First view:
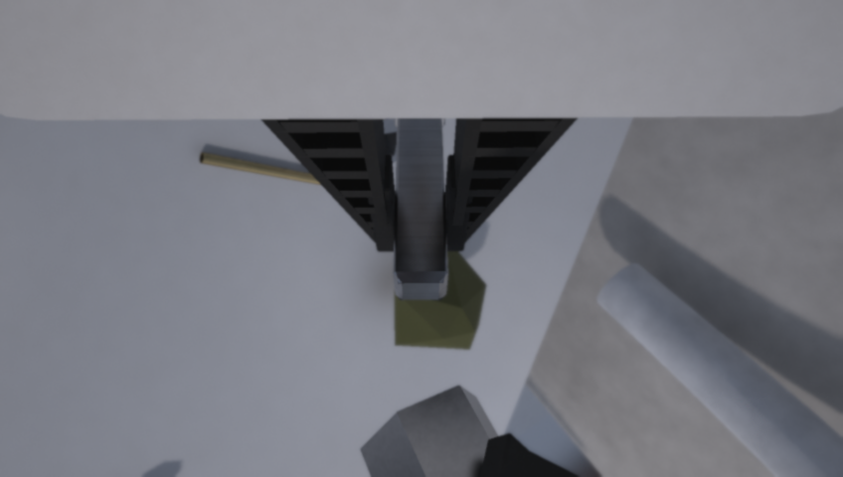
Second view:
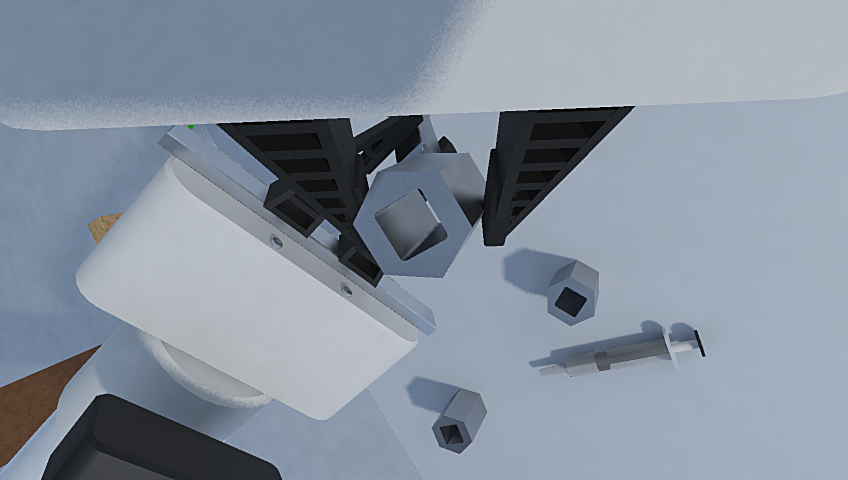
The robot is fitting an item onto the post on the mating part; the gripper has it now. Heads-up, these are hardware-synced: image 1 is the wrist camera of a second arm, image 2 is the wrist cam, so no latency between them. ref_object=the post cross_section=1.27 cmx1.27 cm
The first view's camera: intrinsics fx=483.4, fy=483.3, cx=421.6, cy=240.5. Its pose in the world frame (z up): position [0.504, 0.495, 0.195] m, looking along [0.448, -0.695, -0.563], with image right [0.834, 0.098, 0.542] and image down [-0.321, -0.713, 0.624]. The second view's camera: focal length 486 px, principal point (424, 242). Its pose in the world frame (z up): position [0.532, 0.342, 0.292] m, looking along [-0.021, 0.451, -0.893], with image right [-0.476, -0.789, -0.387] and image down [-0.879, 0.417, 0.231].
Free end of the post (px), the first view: (420, 291)
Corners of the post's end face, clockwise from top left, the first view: (397, 281), (443, 281), (442, 300), (399, 301)
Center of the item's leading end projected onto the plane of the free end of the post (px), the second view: (434, 157)
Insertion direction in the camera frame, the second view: [-0.10, -0.54, 0.84]
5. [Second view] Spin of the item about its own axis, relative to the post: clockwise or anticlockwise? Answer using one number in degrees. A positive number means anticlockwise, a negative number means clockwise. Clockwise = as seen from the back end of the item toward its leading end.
-10
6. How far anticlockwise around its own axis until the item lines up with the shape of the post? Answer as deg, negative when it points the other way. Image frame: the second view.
10
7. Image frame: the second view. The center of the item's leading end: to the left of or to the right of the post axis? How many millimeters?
5.0 mm right
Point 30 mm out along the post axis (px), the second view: (432, 210)
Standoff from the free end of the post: 28.0 mm
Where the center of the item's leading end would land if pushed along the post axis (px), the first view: (419, 301)
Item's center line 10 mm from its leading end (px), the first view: (442, 465)
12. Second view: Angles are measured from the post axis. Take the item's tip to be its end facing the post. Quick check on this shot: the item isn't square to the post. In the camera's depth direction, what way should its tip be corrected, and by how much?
Toward the camera, 21°
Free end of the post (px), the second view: (422, 168)
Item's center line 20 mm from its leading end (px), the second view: (428, 210)
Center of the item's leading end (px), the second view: (446, 195)
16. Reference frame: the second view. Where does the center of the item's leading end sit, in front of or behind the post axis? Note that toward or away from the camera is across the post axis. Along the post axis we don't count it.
In front
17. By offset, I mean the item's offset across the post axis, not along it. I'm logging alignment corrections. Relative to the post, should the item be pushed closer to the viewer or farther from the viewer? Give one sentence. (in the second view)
It should be pushed farther from the viewer.
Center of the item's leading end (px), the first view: (420, 420)
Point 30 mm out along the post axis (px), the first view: (421, 424)
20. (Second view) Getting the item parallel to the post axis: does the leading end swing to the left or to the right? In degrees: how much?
17° left
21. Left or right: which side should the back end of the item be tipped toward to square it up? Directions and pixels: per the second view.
Right
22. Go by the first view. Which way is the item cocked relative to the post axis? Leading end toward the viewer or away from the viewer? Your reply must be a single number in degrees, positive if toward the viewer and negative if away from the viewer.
-6
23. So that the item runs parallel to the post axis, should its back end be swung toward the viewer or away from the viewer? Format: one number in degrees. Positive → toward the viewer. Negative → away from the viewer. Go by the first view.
-6
